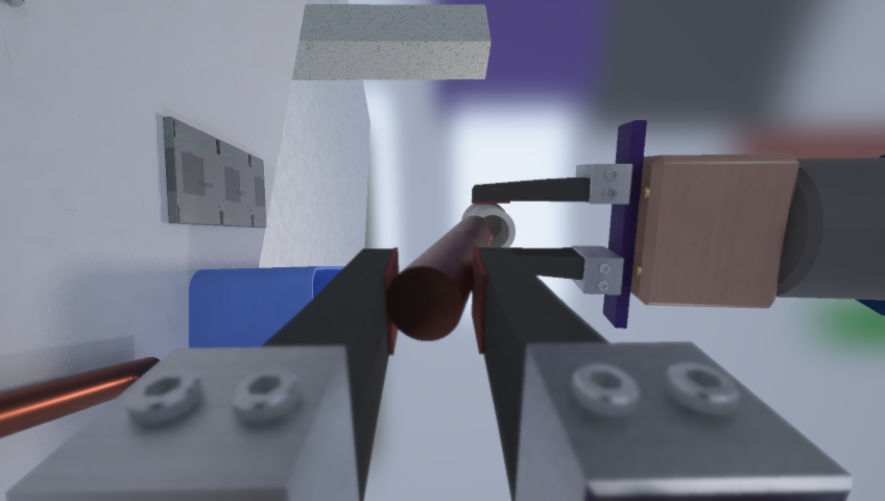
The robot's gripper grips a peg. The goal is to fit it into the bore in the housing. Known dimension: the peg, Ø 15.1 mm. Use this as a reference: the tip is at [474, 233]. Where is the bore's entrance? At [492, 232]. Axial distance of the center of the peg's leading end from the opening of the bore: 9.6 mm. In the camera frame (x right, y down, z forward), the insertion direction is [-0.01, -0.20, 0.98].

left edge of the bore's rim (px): [474, 232]
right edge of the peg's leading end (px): [492, 234]
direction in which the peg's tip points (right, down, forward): [0.19, -0.19, 0.96]
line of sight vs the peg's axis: 10.8°
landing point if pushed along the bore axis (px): [472, 230]
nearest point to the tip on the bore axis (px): [495, 236]

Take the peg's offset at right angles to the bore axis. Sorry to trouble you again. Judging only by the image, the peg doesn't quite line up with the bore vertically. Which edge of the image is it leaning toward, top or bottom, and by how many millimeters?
Top, 1.0 mm

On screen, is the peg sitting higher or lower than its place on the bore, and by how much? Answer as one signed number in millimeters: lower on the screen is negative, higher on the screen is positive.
+1.0 mm

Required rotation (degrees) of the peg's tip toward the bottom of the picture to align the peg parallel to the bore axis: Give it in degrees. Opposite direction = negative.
0.0
